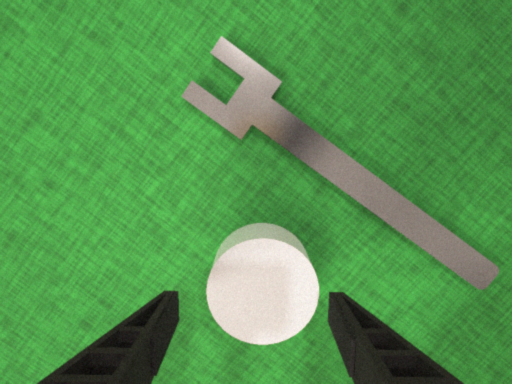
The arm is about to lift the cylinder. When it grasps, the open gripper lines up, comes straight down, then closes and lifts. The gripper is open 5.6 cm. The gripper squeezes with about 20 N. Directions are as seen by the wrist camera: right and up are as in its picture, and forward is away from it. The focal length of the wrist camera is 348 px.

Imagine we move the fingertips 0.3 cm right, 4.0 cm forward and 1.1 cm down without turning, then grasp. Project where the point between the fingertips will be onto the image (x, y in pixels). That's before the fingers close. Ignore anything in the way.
(261, 302)

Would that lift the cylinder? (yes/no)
yes

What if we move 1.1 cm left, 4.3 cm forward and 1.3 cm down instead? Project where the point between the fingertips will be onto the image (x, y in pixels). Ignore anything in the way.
(232, 304)

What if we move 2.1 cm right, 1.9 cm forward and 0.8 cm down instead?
(303, 311)

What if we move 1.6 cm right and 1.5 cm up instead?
(294, 265)

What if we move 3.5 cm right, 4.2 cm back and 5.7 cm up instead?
(389, 136)

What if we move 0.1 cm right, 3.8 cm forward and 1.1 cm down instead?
(256, 304)

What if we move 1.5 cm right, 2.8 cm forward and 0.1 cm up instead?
(286, 283)

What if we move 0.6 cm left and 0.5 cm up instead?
(236, 294)

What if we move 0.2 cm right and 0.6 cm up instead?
(258, 291)
